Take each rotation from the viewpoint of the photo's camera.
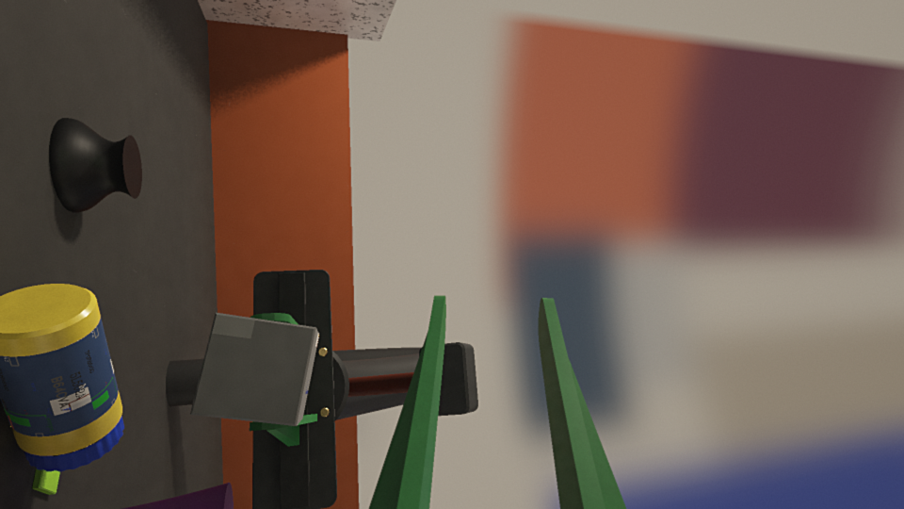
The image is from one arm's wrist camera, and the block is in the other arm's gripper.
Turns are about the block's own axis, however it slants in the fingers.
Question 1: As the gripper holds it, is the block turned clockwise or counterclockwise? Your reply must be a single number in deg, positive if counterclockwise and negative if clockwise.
-13
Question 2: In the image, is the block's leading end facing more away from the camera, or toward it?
toward
